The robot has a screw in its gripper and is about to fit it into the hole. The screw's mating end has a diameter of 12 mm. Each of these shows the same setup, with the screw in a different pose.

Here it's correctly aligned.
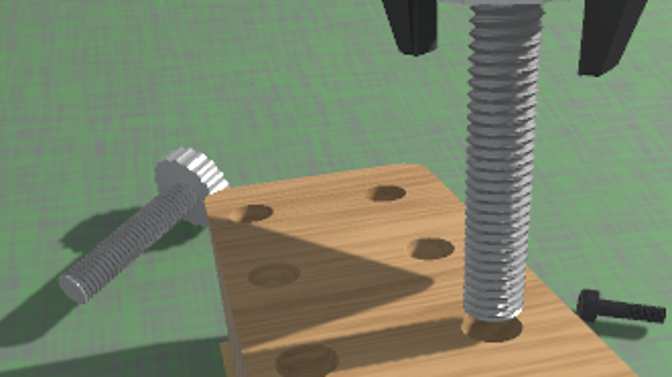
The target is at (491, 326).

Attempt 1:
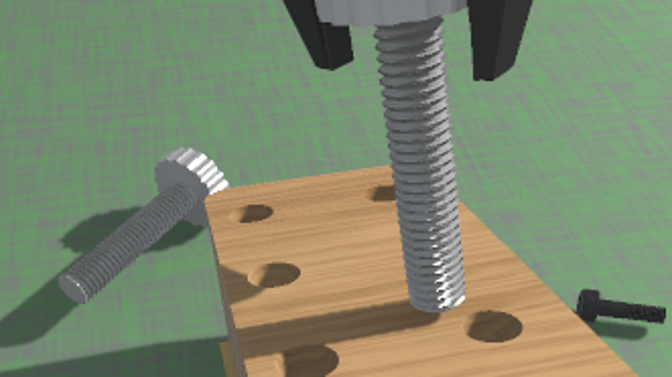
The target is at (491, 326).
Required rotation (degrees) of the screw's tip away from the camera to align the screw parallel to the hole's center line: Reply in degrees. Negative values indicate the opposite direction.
-3

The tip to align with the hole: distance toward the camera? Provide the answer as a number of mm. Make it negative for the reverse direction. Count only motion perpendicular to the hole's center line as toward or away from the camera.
+6

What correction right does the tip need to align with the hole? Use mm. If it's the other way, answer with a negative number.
+11

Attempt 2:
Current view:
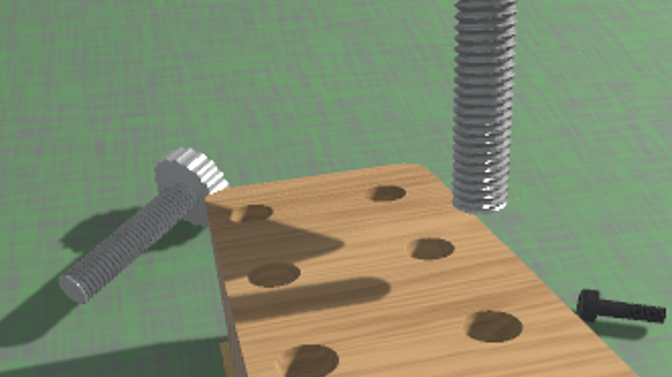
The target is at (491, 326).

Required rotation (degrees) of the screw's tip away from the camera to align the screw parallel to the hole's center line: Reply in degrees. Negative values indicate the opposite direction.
0

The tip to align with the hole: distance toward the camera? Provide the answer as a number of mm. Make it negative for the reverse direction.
+23

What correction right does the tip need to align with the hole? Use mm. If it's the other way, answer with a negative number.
+4

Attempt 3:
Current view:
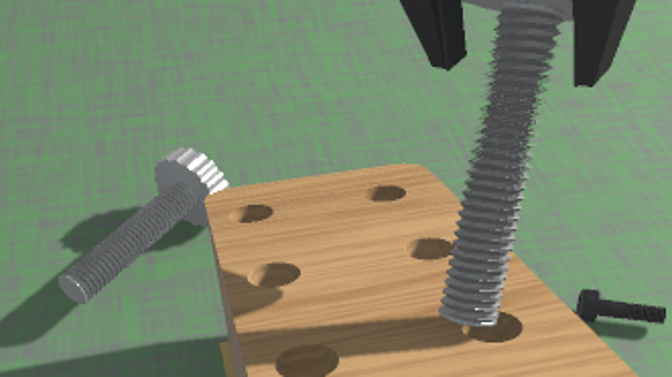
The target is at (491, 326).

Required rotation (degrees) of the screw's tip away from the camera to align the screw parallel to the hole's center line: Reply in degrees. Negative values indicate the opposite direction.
+16

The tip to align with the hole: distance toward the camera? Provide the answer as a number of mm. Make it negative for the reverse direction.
-1

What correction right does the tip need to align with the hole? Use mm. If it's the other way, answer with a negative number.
+5

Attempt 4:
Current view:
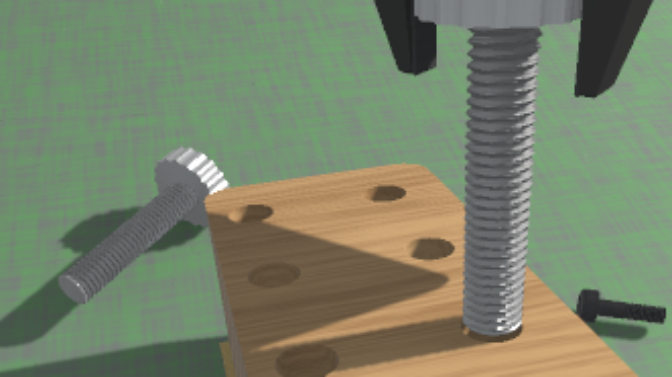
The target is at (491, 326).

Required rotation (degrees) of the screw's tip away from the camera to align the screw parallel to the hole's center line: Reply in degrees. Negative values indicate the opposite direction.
0

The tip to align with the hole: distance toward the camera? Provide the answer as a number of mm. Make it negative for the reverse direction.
0

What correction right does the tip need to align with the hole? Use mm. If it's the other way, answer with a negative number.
0

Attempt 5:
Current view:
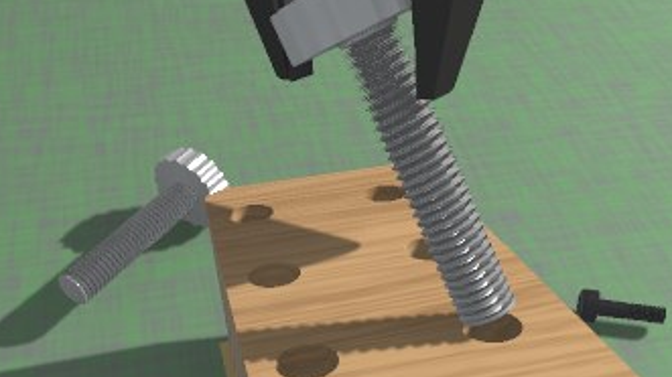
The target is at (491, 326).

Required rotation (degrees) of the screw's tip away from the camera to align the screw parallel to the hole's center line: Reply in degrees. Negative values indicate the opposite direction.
+8

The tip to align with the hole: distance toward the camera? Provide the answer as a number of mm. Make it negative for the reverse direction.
+1

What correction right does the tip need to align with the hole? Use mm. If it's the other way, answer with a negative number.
+1
